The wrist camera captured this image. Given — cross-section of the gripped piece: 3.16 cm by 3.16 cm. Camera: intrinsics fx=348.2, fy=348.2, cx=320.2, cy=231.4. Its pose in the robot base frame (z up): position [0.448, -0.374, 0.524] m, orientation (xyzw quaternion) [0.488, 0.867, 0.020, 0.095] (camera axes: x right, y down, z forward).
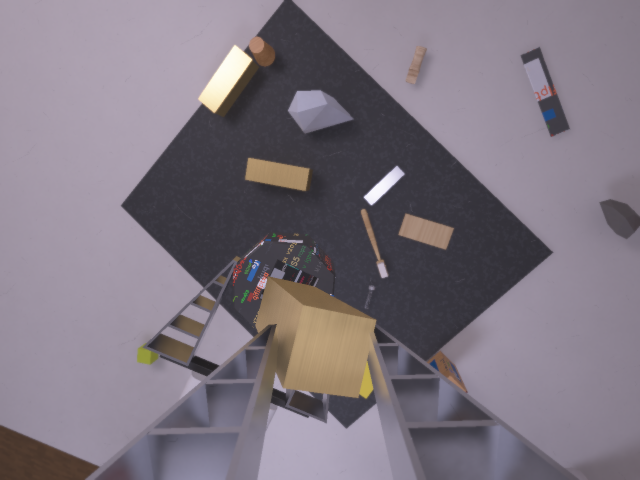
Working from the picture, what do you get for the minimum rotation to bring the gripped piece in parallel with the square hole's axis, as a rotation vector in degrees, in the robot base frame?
[8, 19, -3]
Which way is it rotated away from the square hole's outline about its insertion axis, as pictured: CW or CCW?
CCW
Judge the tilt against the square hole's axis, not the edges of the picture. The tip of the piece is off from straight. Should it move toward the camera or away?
toward
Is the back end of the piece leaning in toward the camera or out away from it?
toward
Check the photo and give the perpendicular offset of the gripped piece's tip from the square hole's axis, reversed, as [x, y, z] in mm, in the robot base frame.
[0.0, 0.0, 0.0]
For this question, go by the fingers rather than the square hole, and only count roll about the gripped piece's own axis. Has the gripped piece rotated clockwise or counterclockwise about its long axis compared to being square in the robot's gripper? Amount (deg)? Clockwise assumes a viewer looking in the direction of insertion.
Clockwise, 15.9 deg
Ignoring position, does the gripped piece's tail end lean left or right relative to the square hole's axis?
Right
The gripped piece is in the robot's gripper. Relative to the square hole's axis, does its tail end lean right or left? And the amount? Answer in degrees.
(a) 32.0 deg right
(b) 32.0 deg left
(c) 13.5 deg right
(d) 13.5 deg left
c
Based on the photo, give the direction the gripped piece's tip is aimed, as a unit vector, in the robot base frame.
[0.33, -0.30, -0.90]
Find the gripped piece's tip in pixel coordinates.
(285, 305)
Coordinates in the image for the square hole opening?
(289, 288)
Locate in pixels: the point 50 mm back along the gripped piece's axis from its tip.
(305, 325)
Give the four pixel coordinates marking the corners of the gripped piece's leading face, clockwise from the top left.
(267, 276), (314, 286), (302, 334), (255, 325)
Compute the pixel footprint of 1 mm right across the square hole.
1.4
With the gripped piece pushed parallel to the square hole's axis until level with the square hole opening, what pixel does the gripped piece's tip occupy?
(289, 288)
